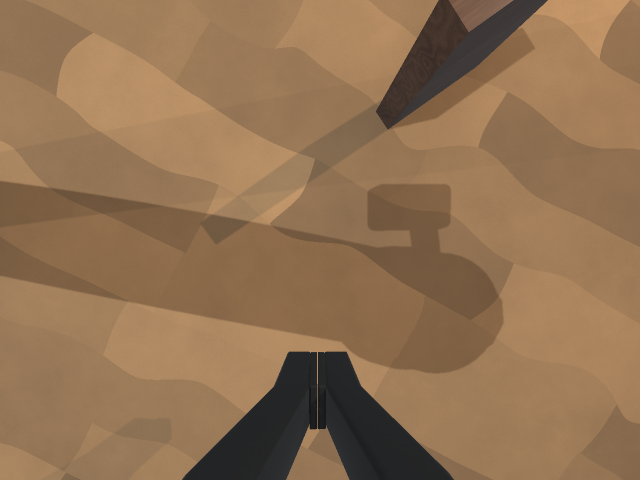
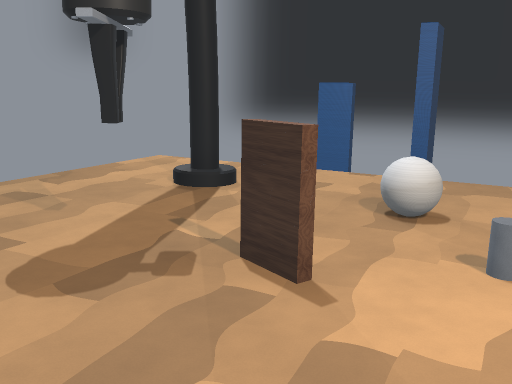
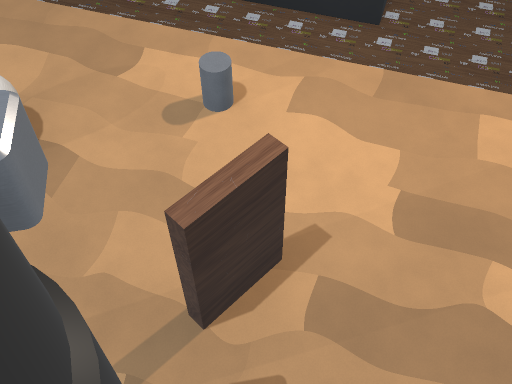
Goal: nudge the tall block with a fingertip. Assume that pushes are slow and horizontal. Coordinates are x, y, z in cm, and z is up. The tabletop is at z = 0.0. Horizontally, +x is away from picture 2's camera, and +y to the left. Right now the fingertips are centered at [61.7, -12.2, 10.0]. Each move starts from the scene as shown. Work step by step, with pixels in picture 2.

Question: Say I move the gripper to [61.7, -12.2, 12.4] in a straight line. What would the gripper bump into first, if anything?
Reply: Path of the gripper's tip: [112, 122] to [111, 93]
Height above the table: 10.0 cm to 12.4 cm
Nothing is in the way.
Answer: Nothing

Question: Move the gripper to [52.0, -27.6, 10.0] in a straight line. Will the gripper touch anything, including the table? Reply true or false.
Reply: Path of the gripper's tip: [112, 122] to [311, 136]
Height above the table: 10.0 cm to 10.0 cm
After 14.1 cm, a finger hits the tall block at [264, 121].
Answer: true

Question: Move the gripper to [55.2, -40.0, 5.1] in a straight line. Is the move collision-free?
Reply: Path of the gripper's tip: [112, 122] to [473, 203]
Height above the table: 10.0 cm to 5.1 cm
After 11.2 cm, a finger hits the tall block at [249, 119].
Answer: No.
